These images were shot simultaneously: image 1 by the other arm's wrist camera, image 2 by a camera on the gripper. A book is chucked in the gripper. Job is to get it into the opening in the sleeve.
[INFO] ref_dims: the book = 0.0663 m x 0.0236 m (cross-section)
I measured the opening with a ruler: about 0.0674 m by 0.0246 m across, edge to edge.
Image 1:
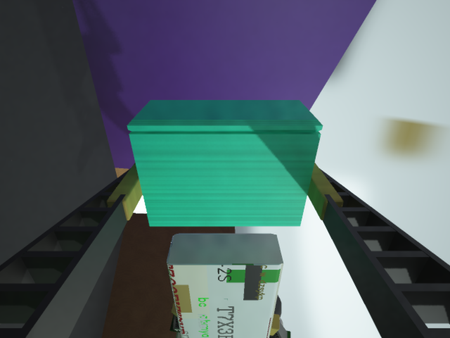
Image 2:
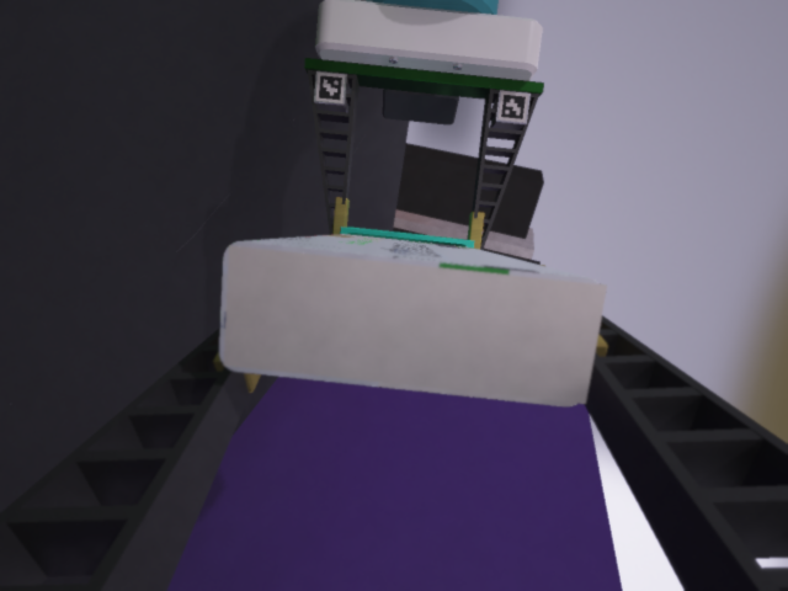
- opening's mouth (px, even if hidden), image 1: [225, 206]
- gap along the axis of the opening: 32.1 mm
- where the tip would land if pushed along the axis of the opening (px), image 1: [224, 206]
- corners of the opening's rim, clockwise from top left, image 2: [344, 231], [469, 244], [463, 290], [340, 277]
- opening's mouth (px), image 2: [404, 261]
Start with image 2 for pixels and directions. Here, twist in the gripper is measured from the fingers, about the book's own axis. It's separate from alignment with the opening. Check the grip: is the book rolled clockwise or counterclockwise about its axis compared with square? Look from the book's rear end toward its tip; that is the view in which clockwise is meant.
clockwise
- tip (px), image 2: [404, 266]
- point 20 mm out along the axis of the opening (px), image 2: [404, 264]
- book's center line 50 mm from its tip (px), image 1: [224, 296]
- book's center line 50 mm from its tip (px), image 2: [405, 278]
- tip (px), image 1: [224, 248]
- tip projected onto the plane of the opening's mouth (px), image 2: [404, 261]
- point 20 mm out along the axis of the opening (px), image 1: [225, 233]
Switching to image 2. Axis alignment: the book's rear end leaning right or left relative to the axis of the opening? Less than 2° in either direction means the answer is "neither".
neither
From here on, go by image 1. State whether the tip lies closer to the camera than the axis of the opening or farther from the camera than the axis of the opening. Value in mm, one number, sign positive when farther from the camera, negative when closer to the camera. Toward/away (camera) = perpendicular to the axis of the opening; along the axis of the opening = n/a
0.0
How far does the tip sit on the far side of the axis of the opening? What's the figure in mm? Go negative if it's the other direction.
0.0
